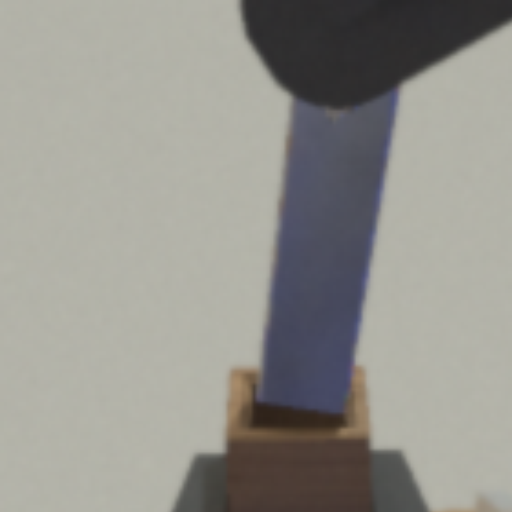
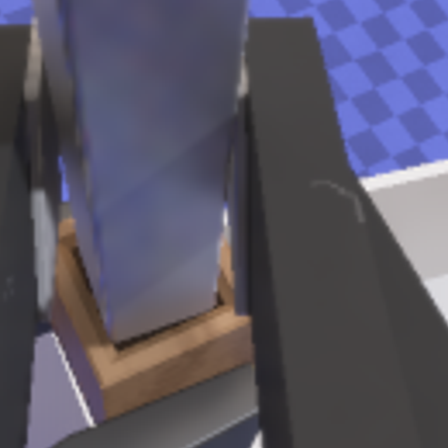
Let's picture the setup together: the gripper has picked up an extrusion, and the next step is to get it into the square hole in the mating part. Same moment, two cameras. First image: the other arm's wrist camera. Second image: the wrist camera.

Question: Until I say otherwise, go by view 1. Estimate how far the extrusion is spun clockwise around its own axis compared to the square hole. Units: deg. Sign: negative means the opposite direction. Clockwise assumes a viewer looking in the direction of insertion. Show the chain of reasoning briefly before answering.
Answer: Across its tip, its midline runs from (260, 377) to (348, 390)
Matched to the square hole, that would run from (259, 379) to (348, 387)
So it's rolled about 6° clockwise
Answer: 6
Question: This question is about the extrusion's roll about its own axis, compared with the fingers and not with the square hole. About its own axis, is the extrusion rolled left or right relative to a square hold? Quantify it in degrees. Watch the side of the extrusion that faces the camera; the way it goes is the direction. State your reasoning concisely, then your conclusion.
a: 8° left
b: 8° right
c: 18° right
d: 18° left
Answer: Across its tip, its midline runs from (260, 377) to (348, 390)
Square in the fingers, that would run from (263, 370) to (345, 397)
So it's rolled about 18° right
Answer: c
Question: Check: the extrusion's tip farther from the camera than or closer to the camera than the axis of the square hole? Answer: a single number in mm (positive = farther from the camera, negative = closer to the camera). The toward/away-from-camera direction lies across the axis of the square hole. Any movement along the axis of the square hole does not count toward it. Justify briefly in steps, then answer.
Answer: View 1: tip at (304, 383), square hole at (297, 399)
View 2: tip at (146, 272), square hole at (146, 272)
Let g be the gap along the axis, d the offset away from view 1's camera, and s the offset to the right in view 1
s ≈ 0.8 mm
In view 1 it looks 1.7 mm out along the axis: 0.86 g + 0.51 d = 1.7
In view 2 it looks -0.1 mm across the axis (right is positive): 0.94 d + 0.35 s = -0.1
Solving: g = 2.2 mm, d = -0.4 mm
Answer: -0.4
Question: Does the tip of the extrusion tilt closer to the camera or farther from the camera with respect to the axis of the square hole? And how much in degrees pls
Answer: farther, 3°
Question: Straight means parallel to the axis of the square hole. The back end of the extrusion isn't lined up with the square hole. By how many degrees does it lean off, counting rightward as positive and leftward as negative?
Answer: +8°
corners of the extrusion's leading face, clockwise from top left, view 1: (265, 354), (351, 367), (345, 414), (254, 401)
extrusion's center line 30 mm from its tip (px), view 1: (340, 126)
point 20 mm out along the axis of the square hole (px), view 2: (141, 184)
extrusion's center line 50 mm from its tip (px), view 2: (137, 97)
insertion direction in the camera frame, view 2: [0.01, 0.51, 0.86]
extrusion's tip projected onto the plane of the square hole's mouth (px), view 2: (146, 281)
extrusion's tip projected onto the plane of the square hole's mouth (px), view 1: (304, 400)
